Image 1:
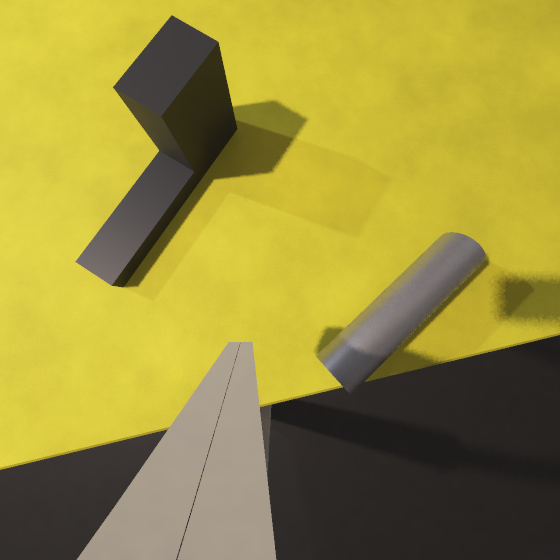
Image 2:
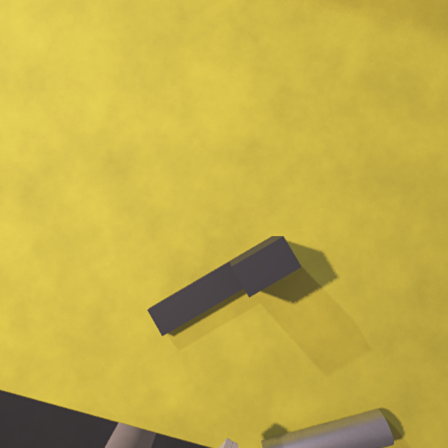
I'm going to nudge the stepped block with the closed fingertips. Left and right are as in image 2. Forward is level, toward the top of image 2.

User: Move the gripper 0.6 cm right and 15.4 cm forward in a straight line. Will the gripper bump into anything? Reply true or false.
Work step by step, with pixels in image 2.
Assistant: Path of the gripper's tip: (228, 444) to (235, 252)
Height above the table: 5.3 cm to 5.3 cm
After 12.2 cm, a finger hits the stepped block at (243, 287).
Answer: true
